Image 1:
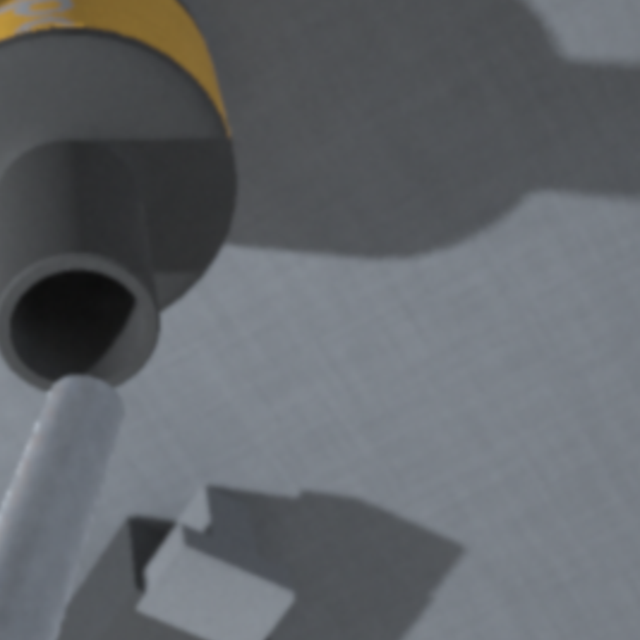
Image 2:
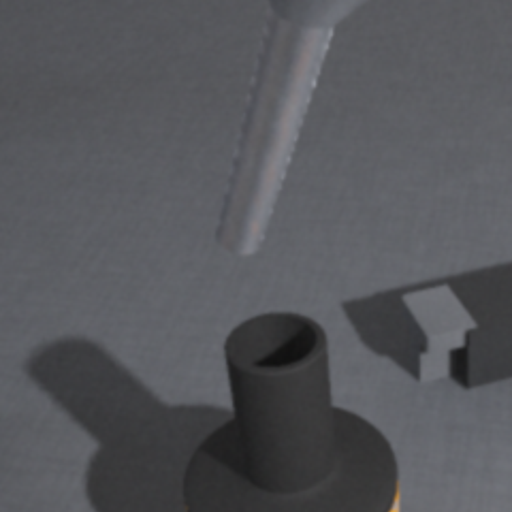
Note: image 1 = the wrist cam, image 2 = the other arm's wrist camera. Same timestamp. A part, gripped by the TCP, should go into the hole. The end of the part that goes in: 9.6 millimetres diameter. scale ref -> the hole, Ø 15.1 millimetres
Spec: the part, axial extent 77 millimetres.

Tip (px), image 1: (87,404)
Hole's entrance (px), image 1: (76,328)
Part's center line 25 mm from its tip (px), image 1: (19,591)
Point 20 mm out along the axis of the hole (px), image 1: (84,426)
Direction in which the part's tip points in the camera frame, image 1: [0.29, -0.62, 0.73]
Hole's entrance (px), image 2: (275,341)
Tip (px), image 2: (237,239)
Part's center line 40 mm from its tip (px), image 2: (301,18)
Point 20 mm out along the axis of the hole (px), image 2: (264,247)
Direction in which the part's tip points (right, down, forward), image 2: [-0.30, 0.75, 0.59]
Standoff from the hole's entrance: 24.3 mm
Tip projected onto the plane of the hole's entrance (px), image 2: (253,355)
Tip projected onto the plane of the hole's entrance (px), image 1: (77,285)
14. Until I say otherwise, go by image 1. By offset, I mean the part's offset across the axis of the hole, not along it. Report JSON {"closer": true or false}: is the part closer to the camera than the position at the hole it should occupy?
{"closer": true}
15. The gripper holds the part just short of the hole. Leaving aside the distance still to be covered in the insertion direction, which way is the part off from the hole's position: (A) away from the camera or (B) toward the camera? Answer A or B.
B
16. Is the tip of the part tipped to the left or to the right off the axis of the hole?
Right
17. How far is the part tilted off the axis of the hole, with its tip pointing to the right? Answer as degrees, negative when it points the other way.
17
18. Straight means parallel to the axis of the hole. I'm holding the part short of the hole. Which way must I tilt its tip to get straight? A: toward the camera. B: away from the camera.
B
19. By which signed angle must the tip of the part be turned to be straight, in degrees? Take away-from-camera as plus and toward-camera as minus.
+10°
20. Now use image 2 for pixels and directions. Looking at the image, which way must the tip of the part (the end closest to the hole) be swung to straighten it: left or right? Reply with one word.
right
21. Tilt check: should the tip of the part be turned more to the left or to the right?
right
